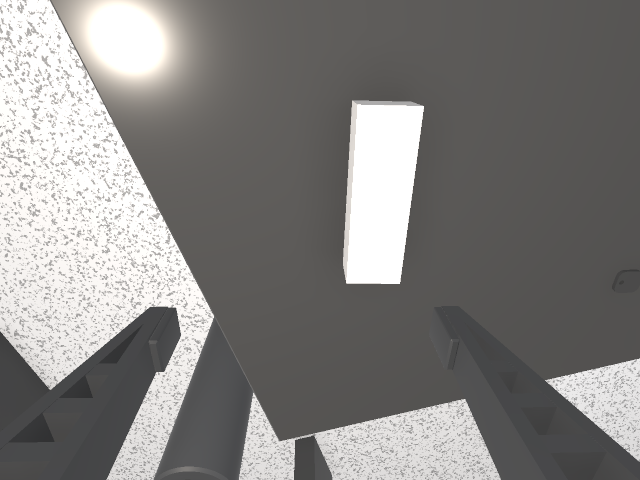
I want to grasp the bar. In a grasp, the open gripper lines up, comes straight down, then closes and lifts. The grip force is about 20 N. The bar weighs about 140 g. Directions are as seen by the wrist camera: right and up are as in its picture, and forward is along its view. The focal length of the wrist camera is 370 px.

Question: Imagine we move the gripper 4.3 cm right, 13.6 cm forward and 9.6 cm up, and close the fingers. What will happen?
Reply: It's held firmly, and lifts cleanly.
